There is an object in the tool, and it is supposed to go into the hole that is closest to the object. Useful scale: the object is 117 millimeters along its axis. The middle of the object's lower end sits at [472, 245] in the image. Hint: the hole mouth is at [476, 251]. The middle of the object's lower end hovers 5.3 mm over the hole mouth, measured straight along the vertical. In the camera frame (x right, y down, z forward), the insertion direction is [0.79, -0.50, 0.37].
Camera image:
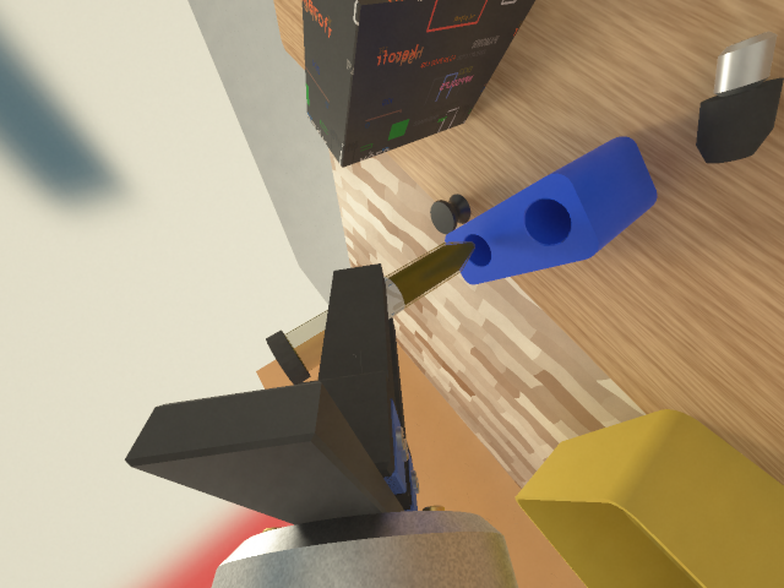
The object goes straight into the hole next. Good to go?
No. Shift the object 4 mm down in the image and 6 mm away from the camera. Then push it straight in.
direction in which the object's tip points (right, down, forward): [0.79, -0.50, 0.37]
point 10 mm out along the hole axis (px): [465, 258]
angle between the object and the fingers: 58°
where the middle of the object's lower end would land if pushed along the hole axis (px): [478, 241]
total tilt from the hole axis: 0°
